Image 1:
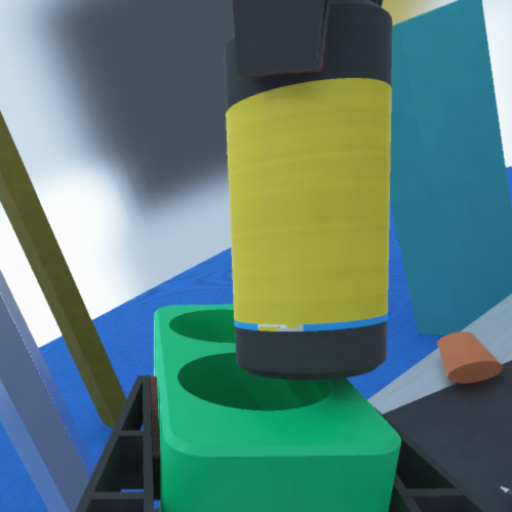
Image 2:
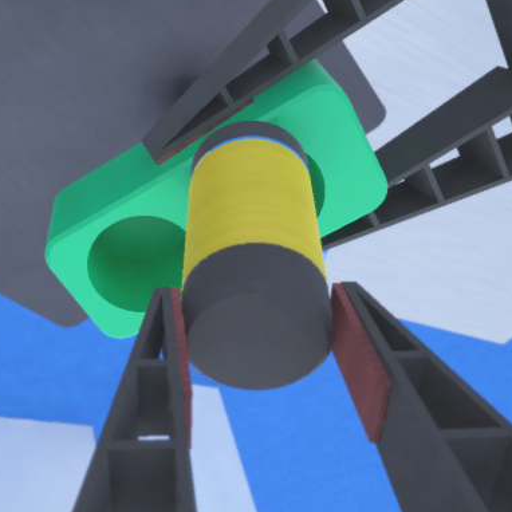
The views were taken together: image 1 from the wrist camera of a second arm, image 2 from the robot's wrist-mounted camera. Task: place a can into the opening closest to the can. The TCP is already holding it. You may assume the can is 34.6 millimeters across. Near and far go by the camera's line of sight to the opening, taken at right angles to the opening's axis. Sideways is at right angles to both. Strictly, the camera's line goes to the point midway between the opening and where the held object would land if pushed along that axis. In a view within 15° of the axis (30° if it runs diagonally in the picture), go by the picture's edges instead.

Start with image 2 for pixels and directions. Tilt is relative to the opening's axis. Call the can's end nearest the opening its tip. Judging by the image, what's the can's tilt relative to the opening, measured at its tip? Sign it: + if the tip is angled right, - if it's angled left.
9.5°
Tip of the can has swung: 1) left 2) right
2
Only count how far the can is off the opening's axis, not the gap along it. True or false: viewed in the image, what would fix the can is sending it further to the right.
True
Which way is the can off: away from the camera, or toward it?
toward
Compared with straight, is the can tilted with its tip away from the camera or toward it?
It's tilted with its tip toward the camera.
